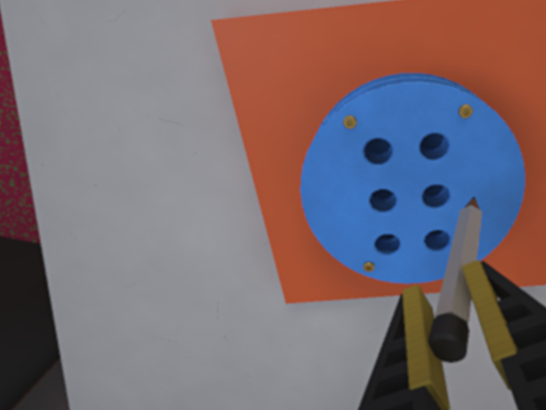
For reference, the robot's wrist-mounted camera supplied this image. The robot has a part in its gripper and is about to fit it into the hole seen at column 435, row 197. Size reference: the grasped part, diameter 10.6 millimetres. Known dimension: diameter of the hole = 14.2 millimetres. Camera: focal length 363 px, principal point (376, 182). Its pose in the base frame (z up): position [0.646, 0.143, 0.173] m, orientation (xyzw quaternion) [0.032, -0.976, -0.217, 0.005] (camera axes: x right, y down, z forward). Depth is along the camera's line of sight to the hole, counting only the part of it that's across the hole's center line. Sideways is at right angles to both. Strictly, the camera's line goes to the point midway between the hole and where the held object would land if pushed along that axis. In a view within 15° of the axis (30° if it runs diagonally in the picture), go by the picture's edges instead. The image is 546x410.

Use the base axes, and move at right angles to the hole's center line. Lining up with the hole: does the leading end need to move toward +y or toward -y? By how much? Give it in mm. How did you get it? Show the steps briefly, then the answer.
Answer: Move to the right ≈ -17.3 mm, along [-0.88, -0.47, 0.00]
Move away from the viewer ≈ -0.9 mm, along [-0.47, 0.88, 0.00]
y: -17.3 × -0.47 + -0.9 × 0.88 = 7.3 mm
Answer: 7.3 mm +y
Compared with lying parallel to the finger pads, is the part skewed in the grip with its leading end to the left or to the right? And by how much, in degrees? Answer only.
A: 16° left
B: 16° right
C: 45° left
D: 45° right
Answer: B
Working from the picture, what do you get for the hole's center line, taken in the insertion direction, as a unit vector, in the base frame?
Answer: [0.00, 0.00, -1.00]
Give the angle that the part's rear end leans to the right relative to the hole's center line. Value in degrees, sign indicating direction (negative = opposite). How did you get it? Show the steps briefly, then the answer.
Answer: Leading end at (474, 197)
50 mm back along its center line: (462, 259)
If it were straight, that would be at (507, 262)
The difference has a component of 40.4 px to the left
At about 2.84 px/mm, that's 40.4 / 2.84 = 14.2 mm
Its rear end leans asin(14.2 / 50) = 16° that way, so its leading end points to the right
Answer: -16
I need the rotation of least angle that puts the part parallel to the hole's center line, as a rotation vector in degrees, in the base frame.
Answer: [2, -18, 0]
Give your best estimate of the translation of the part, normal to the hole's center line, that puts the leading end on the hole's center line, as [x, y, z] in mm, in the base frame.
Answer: [15.7, 7.4, 0.0]
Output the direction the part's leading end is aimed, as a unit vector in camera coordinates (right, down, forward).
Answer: [0.31, -0.41, 0.86]
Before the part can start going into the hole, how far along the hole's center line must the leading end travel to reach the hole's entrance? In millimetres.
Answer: 12.1 mm
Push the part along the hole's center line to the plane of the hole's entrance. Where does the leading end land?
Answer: (468, 186)
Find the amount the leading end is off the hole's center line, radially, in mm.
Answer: 17.3
